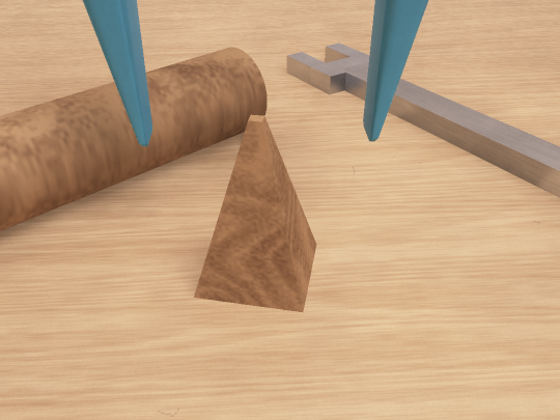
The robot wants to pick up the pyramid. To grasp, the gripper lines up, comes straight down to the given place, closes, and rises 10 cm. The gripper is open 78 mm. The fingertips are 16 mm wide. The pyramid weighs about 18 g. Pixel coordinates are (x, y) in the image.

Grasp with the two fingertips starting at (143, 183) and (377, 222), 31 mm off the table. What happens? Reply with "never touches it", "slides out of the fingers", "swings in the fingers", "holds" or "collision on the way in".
holds
